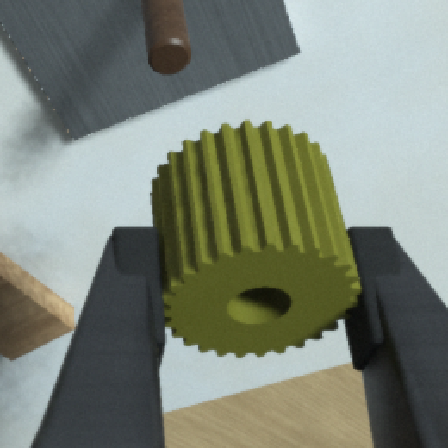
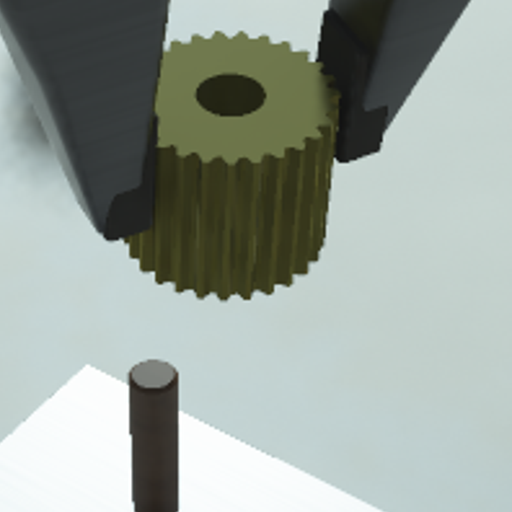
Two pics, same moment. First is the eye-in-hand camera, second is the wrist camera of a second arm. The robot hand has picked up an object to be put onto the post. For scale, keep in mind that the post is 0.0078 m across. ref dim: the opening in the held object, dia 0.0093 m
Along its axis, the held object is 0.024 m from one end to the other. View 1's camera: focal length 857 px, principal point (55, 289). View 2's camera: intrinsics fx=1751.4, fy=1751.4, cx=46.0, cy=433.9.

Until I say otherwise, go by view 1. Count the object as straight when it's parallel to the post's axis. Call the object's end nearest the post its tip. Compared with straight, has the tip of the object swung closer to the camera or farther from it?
closer

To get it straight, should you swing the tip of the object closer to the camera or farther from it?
farther
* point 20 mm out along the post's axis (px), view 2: (150, 273)
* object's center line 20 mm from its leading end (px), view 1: (255, 284)
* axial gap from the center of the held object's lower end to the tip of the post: 27.6 mm
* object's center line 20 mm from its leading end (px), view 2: (229, 118)

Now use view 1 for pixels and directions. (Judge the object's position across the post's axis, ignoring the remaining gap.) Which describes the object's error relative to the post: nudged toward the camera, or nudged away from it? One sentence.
It's nudged away from the camera.
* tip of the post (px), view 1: (169, 59)
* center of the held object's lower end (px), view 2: (223, 231)
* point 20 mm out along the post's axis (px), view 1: (180, 132)
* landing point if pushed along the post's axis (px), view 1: (217, 82)
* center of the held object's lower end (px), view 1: (238, 186)
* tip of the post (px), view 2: (153, 373)
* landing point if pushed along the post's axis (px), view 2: (221, 373)

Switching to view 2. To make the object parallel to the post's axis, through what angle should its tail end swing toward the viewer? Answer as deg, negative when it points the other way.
-3
